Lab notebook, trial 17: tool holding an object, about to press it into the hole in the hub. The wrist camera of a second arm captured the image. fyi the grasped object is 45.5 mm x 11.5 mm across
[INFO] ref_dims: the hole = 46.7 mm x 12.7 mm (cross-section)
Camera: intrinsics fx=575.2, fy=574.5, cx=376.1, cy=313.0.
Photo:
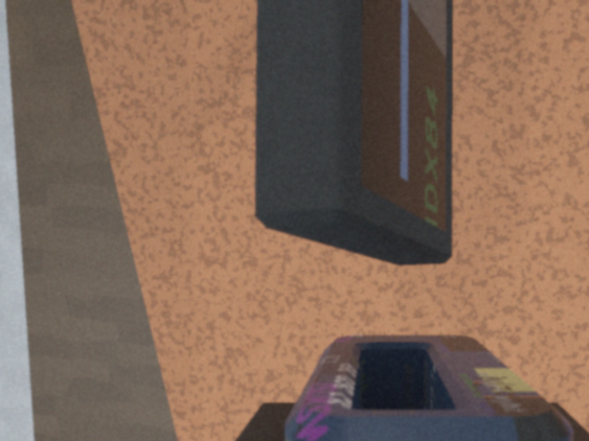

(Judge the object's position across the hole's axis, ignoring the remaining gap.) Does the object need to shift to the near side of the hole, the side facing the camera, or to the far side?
far
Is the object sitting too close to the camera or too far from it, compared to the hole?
Too close
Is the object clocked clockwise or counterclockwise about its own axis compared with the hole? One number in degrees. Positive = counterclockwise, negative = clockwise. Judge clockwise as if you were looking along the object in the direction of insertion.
-23
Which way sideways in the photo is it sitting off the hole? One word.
left
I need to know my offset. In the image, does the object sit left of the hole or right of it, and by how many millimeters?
Left of it, 3.5 mm
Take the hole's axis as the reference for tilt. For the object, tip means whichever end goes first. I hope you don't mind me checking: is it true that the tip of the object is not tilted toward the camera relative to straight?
No
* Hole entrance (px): (397, 366)
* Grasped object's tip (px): (374, 249)
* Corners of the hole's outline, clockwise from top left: (360, 342), (426, 342), (461, 407), (348, 407)
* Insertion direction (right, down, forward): [0.00, 0.99, 0.10]
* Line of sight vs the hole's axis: 79°
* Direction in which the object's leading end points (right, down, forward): [0.00, 1.00, -0.03]
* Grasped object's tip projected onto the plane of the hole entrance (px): (374, 368)
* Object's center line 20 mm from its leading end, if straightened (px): (374, 109)
